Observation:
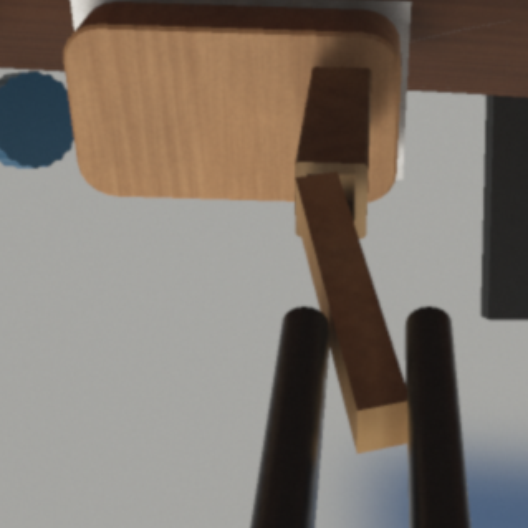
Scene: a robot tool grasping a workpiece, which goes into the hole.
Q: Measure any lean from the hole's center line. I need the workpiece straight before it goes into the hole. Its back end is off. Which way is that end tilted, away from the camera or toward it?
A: Away from the camera.
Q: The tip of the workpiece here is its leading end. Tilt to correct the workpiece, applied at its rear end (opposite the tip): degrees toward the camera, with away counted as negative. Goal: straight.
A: 10.2°
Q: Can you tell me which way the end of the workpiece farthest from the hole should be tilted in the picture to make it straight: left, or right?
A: Left
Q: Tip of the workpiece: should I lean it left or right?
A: Right.
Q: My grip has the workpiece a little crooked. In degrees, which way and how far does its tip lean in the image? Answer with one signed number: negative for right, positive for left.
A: 15.5°
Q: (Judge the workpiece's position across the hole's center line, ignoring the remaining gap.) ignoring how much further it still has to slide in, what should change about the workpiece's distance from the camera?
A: make it farther
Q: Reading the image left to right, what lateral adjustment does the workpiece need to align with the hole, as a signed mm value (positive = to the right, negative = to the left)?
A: +2 mm
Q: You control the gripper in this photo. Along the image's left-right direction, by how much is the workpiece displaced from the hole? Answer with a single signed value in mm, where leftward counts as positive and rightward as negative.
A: +2 mm
